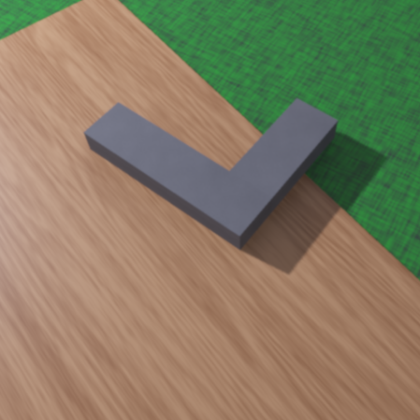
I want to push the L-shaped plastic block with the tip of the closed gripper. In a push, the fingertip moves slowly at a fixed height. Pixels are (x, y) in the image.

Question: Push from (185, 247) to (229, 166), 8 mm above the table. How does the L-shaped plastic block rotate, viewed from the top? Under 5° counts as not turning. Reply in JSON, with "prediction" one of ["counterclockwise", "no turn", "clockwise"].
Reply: {"prediction": "counterclockwise"}
